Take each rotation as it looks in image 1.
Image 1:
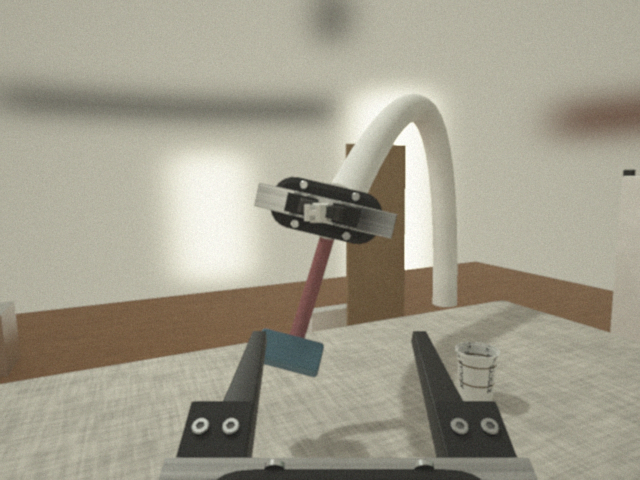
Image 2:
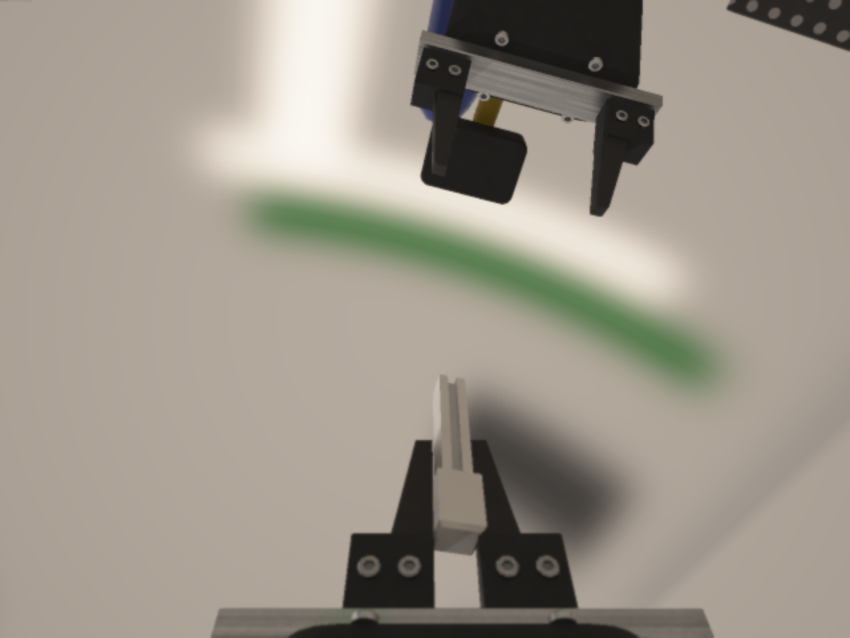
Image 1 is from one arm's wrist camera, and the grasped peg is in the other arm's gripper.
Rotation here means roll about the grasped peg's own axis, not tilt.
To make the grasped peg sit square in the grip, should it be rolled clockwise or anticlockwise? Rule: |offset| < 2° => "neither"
Clockwise
